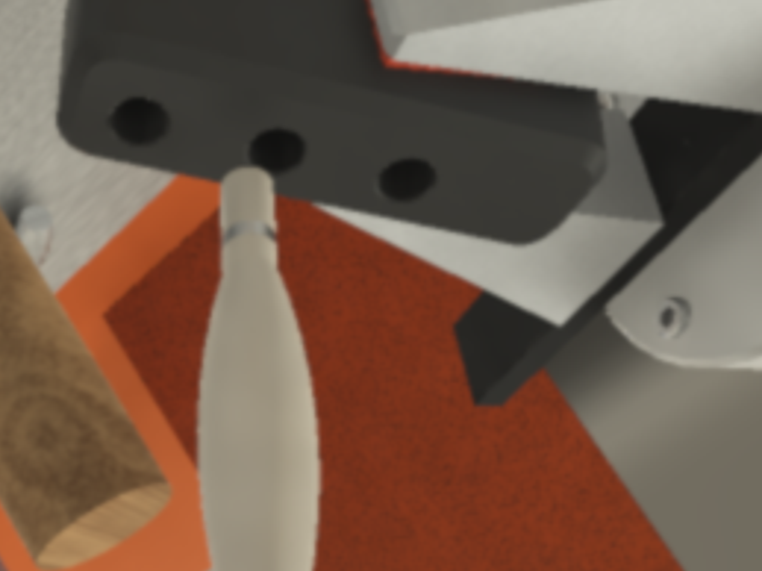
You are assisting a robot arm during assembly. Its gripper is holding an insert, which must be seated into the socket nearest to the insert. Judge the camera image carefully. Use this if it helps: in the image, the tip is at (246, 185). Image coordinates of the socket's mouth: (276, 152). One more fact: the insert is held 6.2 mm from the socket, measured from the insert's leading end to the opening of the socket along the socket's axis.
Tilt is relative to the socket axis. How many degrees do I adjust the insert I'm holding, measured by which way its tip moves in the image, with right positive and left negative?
2°
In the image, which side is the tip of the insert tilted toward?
Left
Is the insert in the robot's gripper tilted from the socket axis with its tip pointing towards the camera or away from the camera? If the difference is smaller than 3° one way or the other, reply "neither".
neither
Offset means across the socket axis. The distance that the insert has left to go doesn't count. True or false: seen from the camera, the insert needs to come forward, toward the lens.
False
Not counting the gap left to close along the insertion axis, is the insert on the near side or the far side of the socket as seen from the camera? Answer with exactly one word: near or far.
near
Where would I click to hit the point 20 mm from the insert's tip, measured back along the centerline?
(253, 350)
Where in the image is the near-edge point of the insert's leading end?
(245, 166)
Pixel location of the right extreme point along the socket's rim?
(305, 150)
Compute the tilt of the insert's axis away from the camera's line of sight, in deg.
47
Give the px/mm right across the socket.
9.6
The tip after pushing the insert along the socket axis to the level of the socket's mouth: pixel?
(246, 138)
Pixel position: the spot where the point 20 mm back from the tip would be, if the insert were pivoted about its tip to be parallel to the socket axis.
(245, 350)
